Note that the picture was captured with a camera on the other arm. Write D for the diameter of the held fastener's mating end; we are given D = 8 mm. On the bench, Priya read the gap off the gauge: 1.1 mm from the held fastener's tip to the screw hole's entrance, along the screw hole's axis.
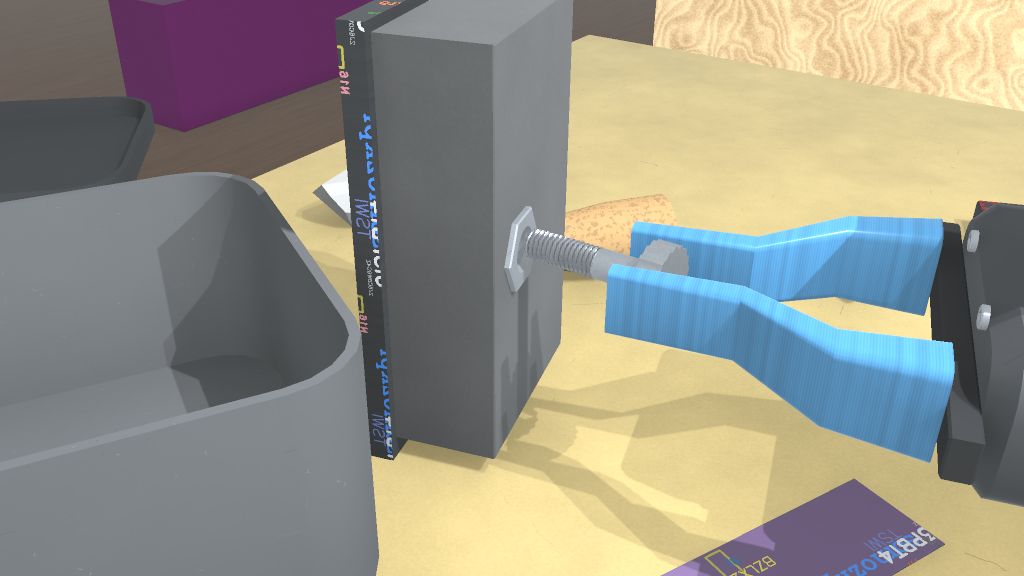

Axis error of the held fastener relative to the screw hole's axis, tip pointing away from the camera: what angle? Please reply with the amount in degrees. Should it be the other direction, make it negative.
+14

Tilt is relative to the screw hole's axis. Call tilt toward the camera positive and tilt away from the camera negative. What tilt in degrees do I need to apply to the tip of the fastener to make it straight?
+14°

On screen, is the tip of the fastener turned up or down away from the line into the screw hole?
up
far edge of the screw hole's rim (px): (529, 250)
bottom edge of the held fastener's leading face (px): (528, 257)
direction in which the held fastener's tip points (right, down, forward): [-0.83, -0.28, 0.49]

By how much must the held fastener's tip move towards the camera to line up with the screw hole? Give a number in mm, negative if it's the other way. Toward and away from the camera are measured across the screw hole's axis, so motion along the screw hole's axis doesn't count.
+2

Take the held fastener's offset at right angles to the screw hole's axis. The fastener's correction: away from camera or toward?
Toward the camera.
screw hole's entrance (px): (524, 249)
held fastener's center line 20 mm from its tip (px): (601, 264)
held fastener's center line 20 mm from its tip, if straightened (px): (610, 255)
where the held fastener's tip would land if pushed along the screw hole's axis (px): (528, 242)
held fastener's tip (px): (532, 243)
